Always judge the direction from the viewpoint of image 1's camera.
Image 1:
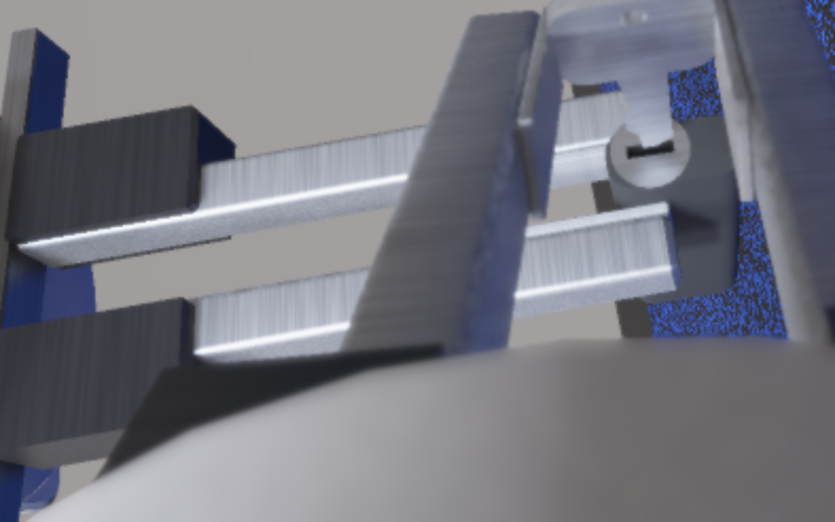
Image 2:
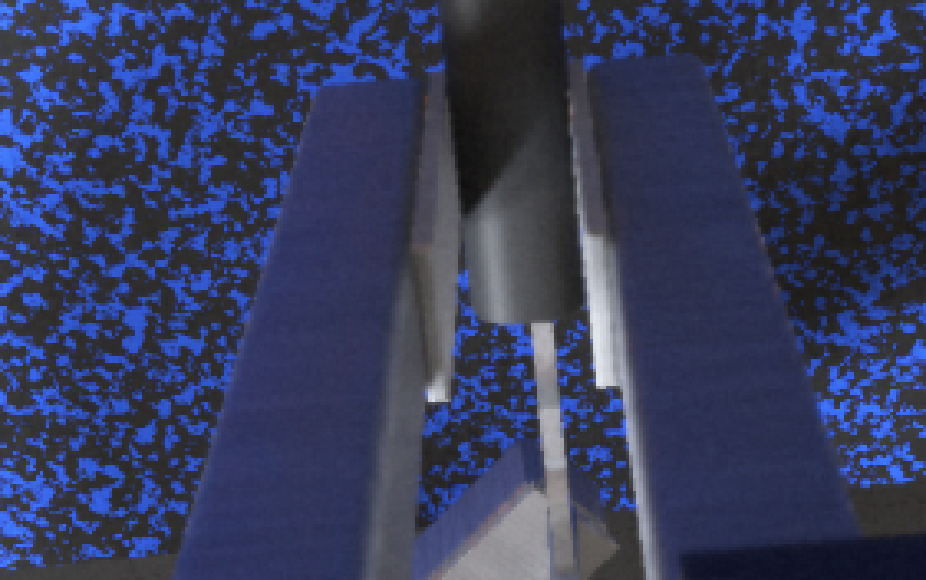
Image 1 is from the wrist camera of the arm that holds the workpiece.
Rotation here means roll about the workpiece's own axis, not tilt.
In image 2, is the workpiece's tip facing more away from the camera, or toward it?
toward
